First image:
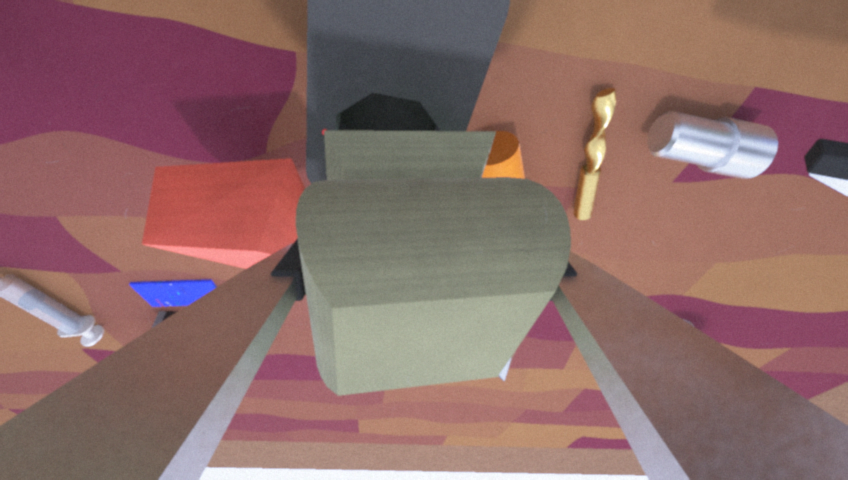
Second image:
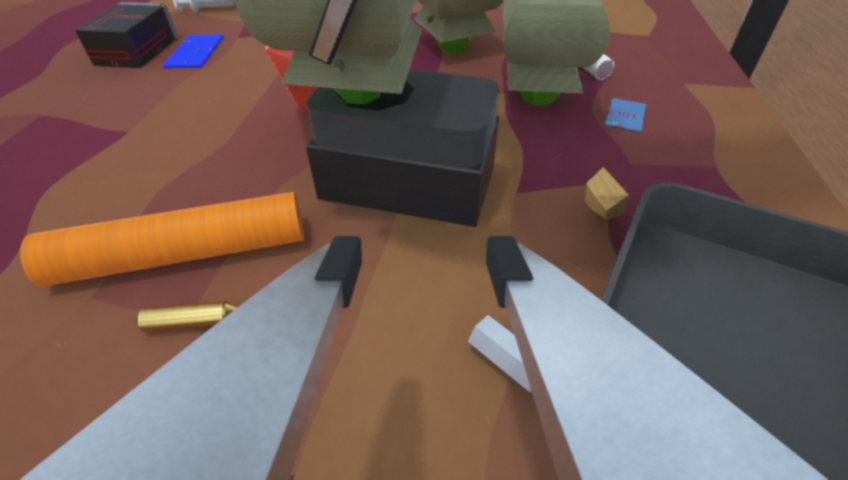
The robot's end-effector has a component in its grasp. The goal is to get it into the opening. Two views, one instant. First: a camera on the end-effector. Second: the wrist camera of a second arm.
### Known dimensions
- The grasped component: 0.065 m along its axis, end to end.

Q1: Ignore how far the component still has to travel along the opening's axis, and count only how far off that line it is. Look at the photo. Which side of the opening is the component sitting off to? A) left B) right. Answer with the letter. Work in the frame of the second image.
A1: A

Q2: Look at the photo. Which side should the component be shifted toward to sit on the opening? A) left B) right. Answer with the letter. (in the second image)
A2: B

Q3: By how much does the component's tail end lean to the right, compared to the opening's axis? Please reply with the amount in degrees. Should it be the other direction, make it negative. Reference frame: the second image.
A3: -3

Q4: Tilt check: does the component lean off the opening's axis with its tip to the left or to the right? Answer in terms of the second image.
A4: Right

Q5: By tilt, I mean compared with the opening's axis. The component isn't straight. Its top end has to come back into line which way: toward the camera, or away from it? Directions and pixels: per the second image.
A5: away

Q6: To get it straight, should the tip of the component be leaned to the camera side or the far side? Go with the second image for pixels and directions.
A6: Lean it 9° to the camera side.

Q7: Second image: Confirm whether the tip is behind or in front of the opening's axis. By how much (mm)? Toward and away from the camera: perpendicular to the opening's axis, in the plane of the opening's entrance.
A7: In front, 1.6 mm

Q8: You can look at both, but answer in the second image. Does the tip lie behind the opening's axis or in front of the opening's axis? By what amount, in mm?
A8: In front, 1.6 mm
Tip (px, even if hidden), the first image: (397, 161)
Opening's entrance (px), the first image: (387, 142)
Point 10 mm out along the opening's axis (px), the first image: (385, 163)
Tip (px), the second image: (360, 90)
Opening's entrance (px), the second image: (375, 91)
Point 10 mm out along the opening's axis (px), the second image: (373, 69)
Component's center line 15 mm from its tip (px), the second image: (355, 60)
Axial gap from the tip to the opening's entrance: 1.7 mm
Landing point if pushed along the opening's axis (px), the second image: (361, 93)
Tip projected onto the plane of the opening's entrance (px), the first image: (397, 158)
